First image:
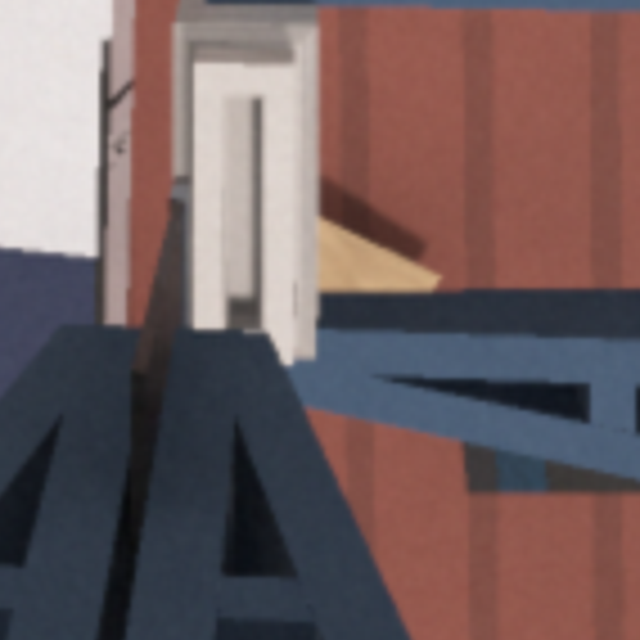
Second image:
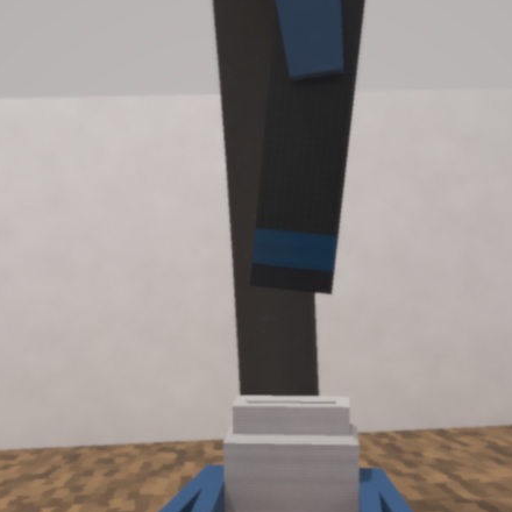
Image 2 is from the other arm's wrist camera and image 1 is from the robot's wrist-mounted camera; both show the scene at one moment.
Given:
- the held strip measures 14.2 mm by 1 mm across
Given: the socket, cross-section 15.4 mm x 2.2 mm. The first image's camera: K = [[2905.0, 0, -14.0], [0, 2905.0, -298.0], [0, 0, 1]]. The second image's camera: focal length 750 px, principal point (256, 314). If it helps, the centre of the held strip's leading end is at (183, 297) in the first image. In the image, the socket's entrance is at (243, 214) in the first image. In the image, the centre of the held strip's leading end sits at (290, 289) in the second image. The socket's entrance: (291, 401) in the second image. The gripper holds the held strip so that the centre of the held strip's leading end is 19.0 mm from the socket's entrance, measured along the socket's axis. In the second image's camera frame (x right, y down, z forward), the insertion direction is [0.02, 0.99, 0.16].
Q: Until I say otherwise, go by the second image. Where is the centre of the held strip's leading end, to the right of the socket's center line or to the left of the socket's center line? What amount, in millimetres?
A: 0.1 mm right
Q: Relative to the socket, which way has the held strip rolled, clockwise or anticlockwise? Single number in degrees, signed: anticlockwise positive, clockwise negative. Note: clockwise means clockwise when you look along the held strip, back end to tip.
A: 0
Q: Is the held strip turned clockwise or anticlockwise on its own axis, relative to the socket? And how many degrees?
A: 0°
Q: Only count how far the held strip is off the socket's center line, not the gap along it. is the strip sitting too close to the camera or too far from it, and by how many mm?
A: too far from the camera, 3.1 mm
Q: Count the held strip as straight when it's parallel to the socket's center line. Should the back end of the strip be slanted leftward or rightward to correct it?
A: It should be slanted leftward.
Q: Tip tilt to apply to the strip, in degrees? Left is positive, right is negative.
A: -7°
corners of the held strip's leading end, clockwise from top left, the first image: (175, 175), (192, 175), (190, 419), (173, 419)
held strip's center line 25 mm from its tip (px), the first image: (167, 383)
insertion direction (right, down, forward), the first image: [0.11, -0.08, 0.99]
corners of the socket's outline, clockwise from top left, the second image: (247, 399), (336, 399), (336, 403), (246, 402)
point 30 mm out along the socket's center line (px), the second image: (289, 226)
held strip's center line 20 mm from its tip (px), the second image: (303, 172)
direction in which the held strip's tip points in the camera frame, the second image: [-0.09, 0.98, 0.18]
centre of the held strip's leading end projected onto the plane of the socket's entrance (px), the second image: (292, 396)
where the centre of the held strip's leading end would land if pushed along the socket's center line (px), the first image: (195, 213)
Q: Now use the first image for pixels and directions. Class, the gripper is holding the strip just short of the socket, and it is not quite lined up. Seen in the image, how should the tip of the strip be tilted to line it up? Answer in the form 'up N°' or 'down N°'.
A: up 7°
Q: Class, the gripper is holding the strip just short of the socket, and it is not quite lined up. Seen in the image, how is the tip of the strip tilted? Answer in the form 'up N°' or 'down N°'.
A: down 7°
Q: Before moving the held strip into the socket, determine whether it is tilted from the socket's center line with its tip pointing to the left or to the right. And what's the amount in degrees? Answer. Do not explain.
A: 1° left
